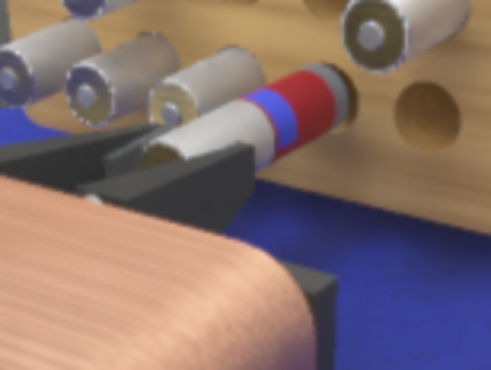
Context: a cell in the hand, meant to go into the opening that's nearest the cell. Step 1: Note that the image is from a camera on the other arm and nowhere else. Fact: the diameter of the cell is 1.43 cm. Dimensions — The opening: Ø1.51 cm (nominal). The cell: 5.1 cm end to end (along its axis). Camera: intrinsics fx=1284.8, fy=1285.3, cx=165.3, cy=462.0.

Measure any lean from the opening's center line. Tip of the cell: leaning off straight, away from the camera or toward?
Toward

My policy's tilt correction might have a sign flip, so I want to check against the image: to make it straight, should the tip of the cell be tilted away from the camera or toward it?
The tip should be tilted away from the camera.
